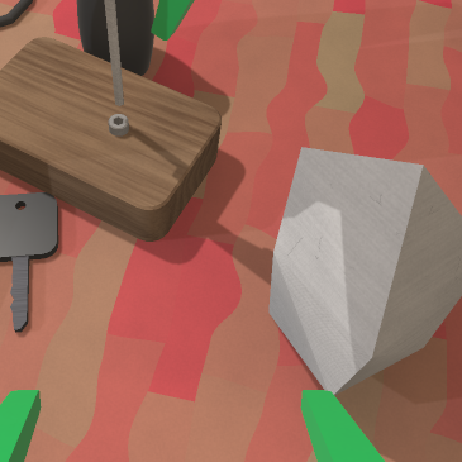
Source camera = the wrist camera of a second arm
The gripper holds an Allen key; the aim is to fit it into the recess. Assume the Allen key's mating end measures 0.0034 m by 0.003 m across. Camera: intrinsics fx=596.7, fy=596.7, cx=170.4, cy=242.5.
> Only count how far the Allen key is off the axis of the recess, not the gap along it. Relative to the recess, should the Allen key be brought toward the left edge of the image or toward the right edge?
It should be brought toward the left edge.

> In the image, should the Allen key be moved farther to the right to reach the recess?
No

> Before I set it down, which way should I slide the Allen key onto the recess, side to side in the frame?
Left

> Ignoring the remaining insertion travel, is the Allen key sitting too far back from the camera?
Yes.

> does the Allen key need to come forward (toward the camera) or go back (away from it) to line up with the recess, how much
forward, 2.4 mm
